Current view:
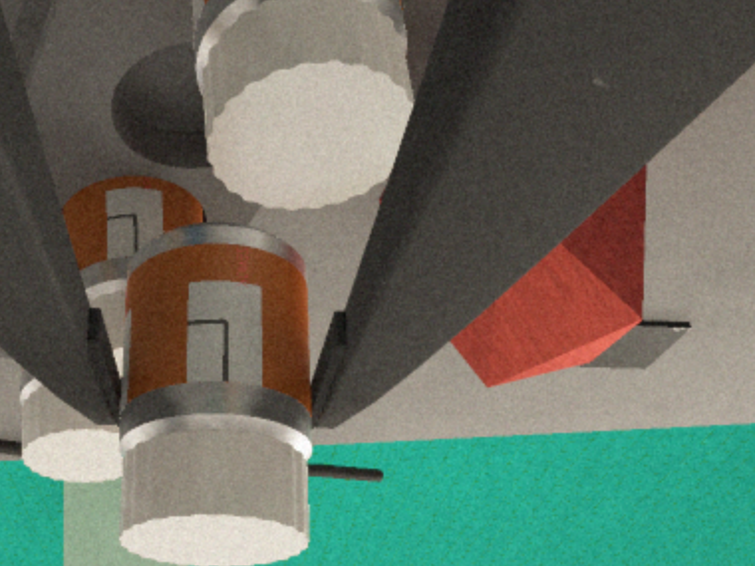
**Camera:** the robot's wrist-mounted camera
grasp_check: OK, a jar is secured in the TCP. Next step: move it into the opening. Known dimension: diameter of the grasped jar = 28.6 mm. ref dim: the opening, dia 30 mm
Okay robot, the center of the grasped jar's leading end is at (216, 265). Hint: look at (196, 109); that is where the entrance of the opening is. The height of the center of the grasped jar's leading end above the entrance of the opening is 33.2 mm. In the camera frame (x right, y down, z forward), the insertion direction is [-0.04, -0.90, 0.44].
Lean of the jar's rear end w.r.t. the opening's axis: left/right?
left
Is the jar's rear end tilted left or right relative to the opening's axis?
left
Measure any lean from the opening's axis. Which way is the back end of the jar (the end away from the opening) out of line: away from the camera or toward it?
Away from the camera
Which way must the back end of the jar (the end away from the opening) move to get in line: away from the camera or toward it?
Toward it
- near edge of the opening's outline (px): (191, 41)
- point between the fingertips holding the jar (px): (215, 414)
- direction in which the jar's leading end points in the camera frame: [0.03, -0.93, 0.37]
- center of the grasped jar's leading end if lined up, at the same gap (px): (207, 265)
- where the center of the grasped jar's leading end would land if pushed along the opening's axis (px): (205, 110)
